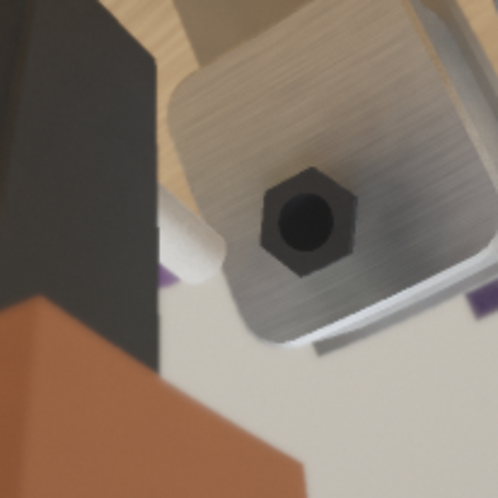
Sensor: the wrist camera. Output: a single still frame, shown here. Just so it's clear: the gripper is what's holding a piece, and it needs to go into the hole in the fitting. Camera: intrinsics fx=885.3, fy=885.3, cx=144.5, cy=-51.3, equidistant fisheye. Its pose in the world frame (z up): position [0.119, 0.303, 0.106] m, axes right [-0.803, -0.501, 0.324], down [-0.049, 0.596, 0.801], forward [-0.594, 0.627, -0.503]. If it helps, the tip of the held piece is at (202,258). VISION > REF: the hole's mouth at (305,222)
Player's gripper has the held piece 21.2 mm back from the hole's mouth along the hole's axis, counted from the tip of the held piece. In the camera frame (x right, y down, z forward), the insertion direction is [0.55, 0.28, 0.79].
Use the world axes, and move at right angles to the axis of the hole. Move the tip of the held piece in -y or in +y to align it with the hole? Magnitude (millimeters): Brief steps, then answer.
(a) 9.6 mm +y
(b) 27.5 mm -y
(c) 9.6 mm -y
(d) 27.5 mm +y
Move down in the image ≈ -5.9 mm, along [0.16, 0.37, 0.92]
Move away from the camera ≈ -8.8 mm, along [0.36, 0.84, -0.40]
y: -5.9 × 0.37 + -8.8 × 0.84 = -9.6 mm
=> c

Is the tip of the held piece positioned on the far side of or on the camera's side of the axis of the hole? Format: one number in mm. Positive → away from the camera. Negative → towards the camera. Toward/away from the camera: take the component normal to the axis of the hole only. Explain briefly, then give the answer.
Leading end at (202,258), hole at (305,222)
Gap along the axis ≈ 21.2 mm
Pushed straight in, it lands at (260,255)
Its miss has a component of 45.4 px away from the camera
Scale that way ≈ 5.17 px/mm
Offset = 45.4 / 5.17 = 8.8 mm
=> +8.8

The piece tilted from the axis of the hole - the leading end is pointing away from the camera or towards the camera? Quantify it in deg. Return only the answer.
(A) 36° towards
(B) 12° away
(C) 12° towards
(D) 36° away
C

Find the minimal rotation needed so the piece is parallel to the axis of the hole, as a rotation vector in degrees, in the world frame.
[-12, -29, 2]

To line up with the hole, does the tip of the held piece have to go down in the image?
No

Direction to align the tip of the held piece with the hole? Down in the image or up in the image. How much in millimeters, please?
Up, 5.9 mm

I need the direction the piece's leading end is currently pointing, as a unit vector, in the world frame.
[-0.77, 0.36, 0.52]

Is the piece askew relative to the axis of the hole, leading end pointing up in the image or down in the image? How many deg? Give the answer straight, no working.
Down, 29°

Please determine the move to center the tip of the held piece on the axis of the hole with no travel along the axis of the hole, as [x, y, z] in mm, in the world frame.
[-4.0, -9.6, -1.9]

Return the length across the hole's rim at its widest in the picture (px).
59 px

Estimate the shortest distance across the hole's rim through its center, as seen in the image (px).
54 px

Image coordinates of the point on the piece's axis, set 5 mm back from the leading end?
(183,243)

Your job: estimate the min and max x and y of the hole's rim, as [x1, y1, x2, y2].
[278, 192, 333, 251]

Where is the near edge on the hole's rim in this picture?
(333,221)

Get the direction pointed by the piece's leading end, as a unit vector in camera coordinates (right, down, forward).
[0.61, 0.67, 0.42]

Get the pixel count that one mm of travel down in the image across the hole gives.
5.7

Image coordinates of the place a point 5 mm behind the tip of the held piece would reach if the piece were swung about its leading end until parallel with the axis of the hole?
(185,259)

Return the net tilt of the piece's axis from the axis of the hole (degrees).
32°
